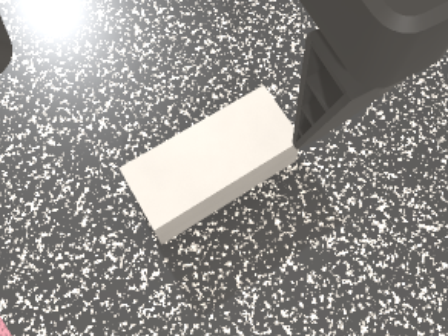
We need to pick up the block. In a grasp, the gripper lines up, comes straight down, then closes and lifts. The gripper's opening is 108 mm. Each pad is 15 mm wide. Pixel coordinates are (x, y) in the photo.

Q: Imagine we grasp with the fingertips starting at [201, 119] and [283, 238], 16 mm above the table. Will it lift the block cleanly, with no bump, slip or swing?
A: Yes.
